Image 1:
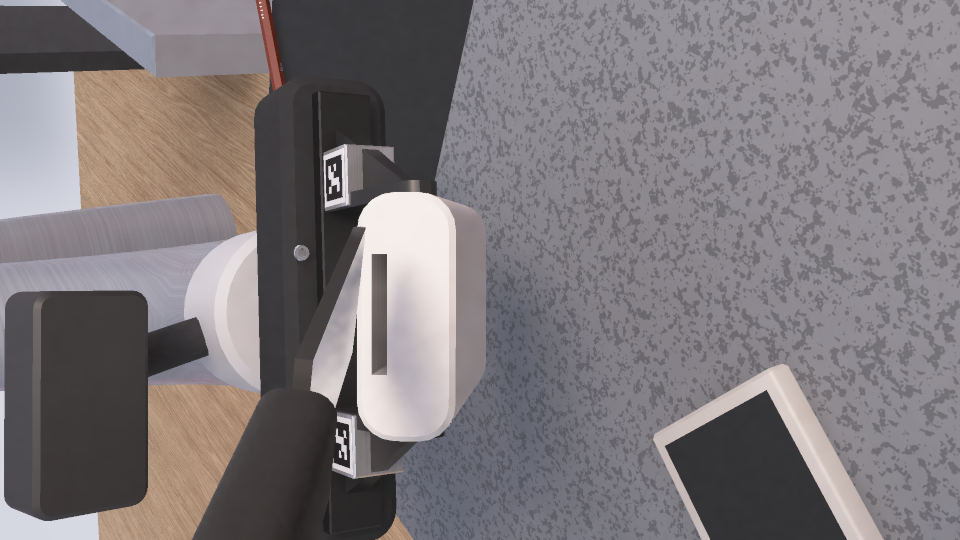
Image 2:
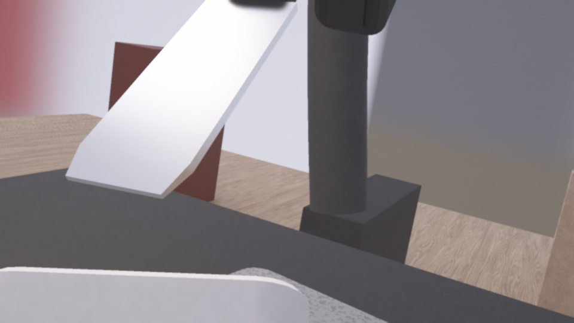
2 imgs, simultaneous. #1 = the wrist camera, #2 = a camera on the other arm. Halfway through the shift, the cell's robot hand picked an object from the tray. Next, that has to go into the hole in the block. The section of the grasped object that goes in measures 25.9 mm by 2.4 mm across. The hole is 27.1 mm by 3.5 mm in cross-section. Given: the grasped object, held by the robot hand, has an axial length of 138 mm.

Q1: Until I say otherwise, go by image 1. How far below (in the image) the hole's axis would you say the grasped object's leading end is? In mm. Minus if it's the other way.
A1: -9.0

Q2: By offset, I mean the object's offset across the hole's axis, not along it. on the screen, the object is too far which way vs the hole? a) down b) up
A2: b

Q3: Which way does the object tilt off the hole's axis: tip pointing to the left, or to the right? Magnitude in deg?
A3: left, 6 degrees

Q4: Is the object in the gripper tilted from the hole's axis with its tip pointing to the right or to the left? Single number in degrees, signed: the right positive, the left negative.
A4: -6

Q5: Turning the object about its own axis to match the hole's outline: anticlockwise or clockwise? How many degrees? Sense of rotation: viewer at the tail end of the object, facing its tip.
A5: anticlockwise, 9 degrees

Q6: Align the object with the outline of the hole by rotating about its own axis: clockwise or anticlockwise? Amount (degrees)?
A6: anticlockwise, 9 degrees

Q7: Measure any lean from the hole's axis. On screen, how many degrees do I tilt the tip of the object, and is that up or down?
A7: 17°, down

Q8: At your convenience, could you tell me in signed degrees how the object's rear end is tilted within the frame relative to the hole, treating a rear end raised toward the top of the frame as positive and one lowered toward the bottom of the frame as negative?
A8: -17°

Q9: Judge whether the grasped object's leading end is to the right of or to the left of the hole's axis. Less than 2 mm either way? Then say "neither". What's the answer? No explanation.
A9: neither
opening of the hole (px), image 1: (379, 314)
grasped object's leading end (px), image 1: (357, 277)
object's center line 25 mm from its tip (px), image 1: (340, 324)
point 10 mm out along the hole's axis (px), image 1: (369, 318)
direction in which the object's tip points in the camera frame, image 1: [0.00, -0.32, 0.95]
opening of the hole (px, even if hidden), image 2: (139, 282)
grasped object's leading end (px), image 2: (112, 187)
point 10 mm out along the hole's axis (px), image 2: (151, 230)
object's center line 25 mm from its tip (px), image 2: (175, 104)
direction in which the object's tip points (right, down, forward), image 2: [-0.34, 0.68, -0.65]
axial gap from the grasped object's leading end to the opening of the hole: 18.6 mm
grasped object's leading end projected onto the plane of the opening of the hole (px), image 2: (85, 278)
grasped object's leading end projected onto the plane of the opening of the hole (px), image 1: (377, 274)
